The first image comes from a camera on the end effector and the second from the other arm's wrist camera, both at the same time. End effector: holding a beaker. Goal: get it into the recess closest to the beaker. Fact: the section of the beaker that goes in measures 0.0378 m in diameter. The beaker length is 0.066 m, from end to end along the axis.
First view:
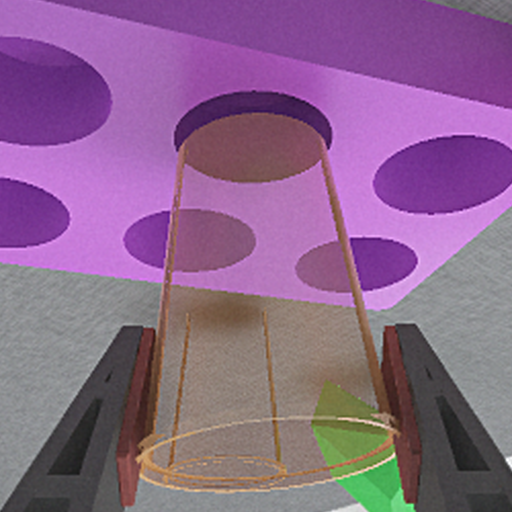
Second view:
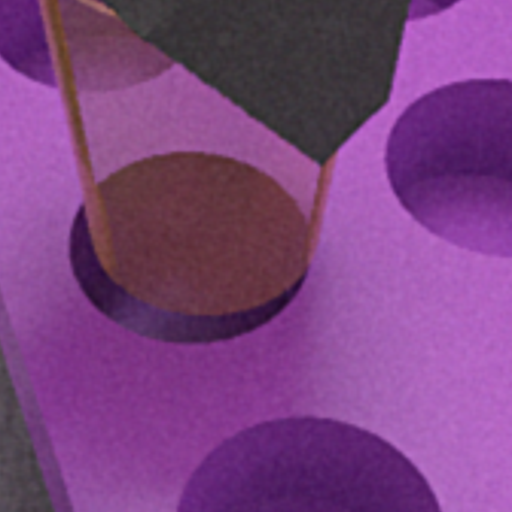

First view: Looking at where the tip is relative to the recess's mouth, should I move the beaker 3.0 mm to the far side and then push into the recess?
No. That move goes the wrong way. Swing the beaker's back end 2° left, pivoting on its tip. Move the beaker 3.0 mm to the near side. Then slide it straight in.
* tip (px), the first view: [252, 158]
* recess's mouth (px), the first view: [253, 140]
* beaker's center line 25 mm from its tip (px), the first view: [258, 251]
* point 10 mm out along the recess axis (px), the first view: [254, 174]
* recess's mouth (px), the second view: [190, 243]
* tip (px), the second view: [205, 224]
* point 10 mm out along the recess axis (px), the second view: [191, 205]
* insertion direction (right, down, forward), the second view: [-0.01, 0.51, 0.86]
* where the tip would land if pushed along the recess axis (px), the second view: [205, 236]
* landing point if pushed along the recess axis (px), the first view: [252, 147]
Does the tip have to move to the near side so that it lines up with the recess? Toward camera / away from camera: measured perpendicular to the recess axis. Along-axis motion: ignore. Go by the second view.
yes
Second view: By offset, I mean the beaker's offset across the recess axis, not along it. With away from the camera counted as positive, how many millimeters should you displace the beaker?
-1.7 mm
